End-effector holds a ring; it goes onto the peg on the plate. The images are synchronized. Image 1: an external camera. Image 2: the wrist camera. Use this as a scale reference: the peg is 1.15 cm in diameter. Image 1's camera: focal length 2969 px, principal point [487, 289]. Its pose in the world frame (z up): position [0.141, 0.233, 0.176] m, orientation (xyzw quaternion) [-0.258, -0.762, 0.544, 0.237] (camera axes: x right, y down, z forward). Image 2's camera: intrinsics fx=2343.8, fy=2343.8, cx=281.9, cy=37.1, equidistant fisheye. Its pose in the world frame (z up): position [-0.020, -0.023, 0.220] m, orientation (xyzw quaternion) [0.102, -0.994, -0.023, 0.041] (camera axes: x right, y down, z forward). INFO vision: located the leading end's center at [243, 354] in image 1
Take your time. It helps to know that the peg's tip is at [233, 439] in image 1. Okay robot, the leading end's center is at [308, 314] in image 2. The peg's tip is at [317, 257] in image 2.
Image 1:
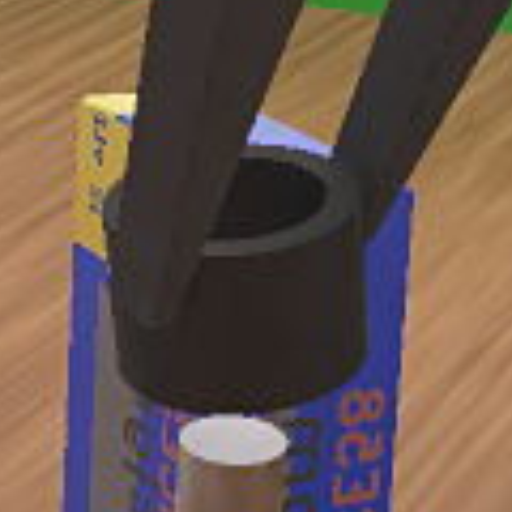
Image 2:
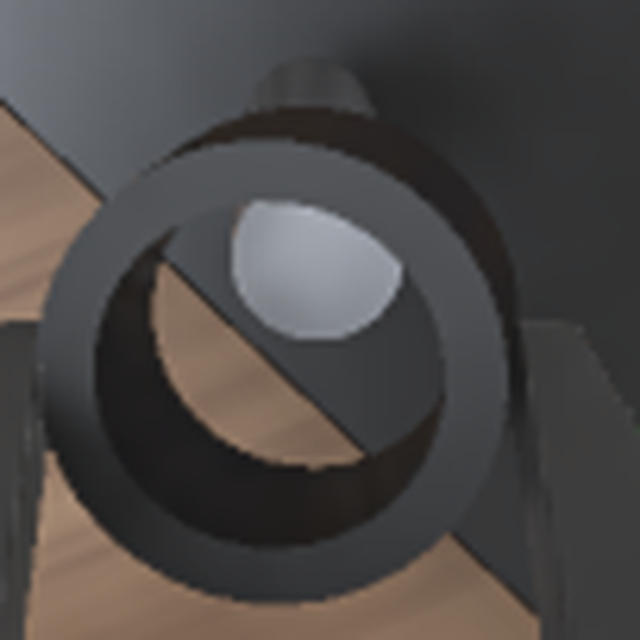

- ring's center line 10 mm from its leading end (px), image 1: [236, 269]
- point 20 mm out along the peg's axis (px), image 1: [245, 267]
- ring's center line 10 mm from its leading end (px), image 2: [287, 347]
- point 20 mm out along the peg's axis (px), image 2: [322, 334]
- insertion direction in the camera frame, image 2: [0.00, -0.13, 0.99]
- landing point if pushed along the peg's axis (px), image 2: [306, 275]
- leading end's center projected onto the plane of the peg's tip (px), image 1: [237, 445]

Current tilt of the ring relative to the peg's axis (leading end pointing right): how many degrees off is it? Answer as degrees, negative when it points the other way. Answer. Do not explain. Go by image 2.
+8

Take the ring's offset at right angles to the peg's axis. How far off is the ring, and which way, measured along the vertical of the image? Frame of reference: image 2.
1.2 mm toward the bottom

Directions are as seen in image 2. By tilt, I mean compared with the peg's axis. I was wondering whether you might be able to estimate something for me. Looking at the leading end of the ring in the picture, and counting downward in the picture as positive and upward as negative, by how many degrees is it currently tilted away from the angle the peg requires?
+3°

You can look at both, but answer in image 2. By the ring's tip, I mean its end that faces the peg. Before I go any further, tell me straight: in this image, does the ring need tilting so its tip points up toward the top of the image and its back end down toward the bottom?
Yes

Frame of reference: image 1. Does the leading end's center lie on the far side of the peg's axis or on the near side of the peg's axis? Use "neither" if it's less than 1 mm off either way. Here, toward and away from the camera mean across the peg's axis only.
near side

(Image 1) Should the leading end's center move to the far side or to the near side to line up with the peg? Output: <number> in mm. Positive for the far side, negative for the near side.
+1.3
